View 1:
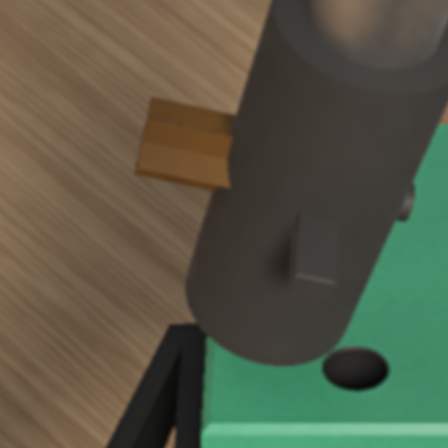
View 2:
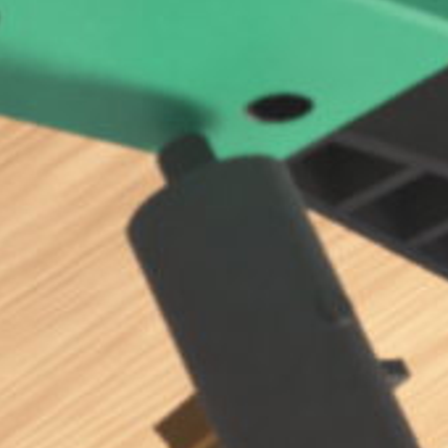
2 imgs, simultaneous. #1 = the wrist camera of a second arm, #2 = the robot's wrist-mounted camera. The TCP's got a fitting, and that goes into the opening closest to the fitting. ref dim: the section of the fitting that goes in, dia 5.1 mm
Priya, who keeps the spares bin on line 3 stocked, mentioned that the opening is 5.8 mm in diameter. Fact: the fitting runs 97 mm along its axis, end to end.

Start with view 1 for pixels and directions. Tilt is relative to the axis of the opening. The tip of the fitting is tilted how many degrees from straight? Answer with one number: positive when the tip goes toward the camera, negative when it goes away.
-12°

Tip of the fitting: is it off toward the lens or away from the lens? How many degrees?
Away from the lens, 12°

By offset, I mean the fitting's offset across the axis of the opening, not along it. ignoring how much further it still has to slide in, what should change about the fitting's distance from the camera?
make it closer

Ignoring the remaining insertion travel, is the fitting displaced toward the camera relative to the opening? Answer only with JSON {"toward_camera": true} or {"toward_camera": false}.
{"toward_camera": false}

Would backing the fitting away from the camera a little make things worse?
Yes

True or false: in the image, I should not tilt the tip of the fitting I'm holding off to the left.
True

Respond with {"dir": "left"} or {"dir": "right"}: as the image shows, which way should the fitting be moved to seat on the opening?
{"dir": "right"}

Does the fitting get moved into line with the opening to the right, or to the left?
right

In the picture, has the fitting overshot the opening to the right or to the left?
It has overshot to the left.
